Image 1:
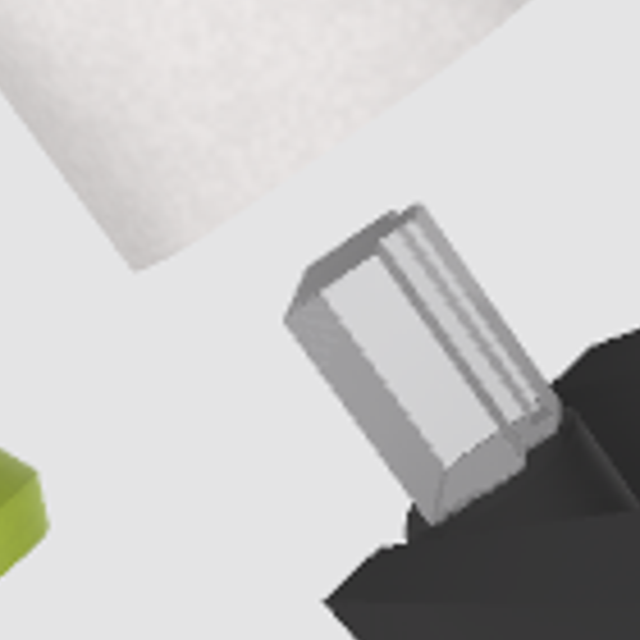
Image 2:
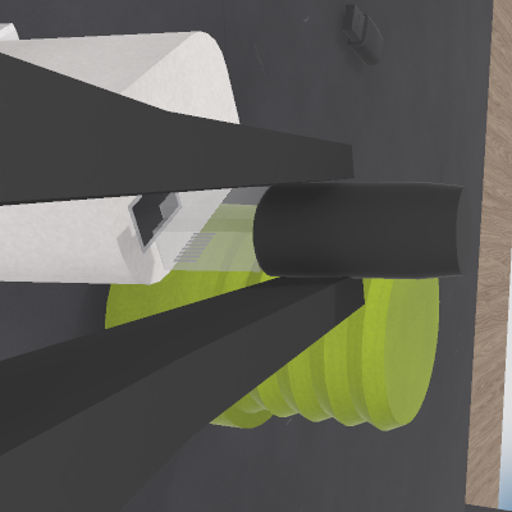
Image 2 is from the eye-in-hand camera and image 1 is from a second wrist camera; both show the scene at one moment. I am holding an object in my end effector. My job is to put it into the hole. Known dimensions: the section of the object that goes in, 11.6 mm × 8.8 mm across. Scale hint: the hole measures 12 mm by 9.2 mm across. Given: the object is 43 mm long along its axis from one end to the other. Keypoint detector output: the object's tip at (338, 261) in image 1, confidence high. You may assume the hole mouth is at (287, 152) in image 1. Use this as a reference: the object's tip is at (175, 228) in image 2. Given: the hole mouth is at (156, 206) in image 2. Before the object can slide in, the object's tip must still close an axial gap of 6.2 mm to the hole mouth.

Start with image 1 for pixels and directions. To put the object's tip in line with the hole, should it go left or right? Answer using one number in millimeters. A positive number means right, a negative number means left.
1.3

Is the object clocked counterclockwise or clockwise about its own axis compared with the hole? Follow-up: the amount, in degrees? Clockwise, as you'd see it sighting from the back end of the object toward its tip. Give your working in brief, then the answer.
Across its tip, its midline runs from (277, 303) to (400, 219)
Matched to the hole, that would run from (277, 303) to (400, 219)
So it's rolled about 0°
Answer: 0 degrees

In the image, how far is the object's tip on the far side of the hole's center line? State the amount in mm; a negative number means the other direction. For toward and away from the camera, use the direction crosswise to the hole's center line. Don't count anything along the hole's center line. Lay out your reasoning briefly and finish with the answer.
Image 1: tip at (338, 261), hole at (287, 152)
Image 2: tip at (175, 228), hole at (156, 206)
Let g be the gap along the axis, d the offset away from image 1's camera, and s the offset to the right in image 1
s ≈ -1.3 mm
In image 1 it looks 6.7 mm out along the axis: 0.99 g - 0.1 d = 6.7
In image 2 it looks 2.7 mm out along the axis: 0.87 g + 0.47 d - 0.17 s = 2.7
Solving: g = 6.2 mm, d = -6.1 mm
Answer: -6.1
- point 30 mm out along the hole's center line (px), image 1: (569, 551)
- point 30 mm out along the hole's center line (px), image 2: (341, 206)
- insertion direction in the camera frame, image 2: [-0.98, 0.01, 0.21]
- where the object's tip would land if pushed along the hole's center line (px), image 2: (137, 227)
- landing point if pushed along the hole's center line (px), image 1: (276, 174)

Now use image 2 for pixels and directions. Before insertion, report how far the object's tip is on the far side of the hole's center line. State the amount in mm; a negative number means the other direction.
-5.1

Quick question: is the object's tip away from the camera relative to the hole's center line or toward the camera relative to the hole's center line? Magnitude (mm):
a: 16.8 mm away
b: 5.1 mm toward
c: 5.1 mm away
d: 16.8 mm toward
b

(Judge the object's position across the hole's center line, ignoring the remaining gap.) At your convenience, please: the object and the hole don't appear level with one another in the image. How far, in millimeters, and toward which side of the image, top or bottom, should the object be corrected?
Toward the top, 3.2 mm

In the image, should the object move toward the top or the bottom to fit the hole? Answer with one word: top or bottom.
top
